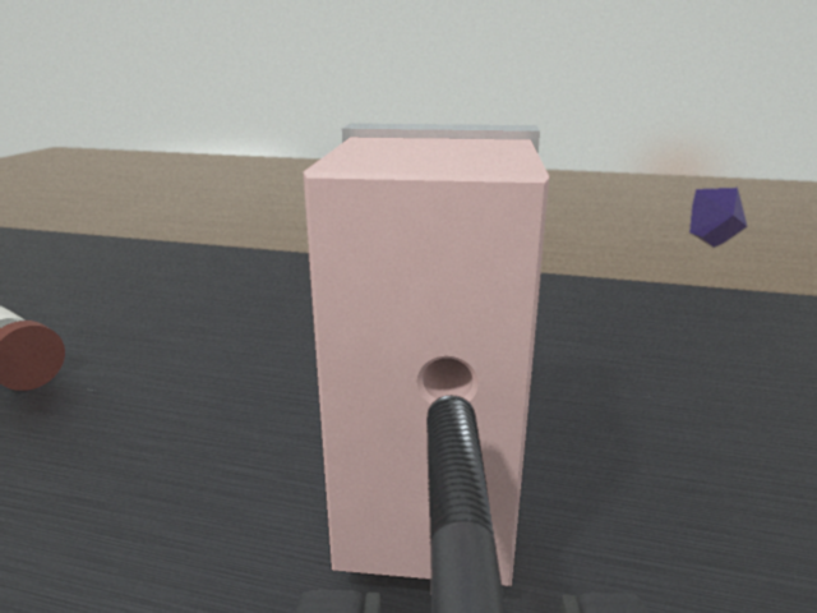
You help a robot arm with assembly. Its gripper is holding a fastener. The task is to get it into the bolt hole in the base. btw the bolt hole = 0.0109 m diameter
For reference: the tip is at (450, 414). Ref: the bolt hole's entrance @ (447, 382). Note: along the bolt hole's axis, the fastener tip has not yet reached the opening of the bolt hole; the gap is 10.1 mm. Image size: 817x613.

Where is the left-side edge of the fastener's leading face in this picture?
(427, 413)
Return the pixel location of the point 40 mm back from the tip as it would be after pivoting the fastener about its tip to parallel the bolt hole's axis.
(437, 577)
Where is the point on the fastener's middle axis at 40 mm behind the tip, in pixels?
(465, 578)
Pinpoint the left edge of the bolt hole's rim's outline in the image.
(422, 380)
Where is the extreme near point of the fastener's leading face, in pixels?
(452, 394)
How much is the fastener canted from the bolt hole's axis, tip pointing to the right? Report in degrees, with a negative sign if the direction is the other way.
-6
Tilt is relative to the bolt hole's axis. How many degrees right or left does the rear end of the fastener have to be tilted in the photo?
6° left.
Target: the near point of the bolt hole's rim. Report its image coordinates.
(449, 360)
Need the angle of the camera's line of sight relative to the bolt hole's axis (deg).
31 degrees
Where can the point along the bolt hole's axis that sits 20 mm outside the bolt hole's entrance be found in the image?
(441, 439)
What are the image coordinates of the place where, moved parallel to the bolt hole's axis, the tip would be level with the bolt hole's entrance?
(453, 388)
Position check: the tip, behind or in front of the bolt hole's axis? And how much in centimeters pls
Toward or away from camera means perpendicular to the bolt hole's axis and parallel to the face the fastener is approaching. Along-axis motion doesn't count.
behind, 0.12 cm
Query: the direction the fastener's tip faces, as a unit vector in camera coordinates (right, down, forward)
[0.01, -0.40, 0.91]
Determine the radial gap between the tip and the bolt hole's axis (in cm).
0.18 cm
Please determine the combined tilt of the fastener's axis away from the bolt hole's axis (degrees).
6 degrees
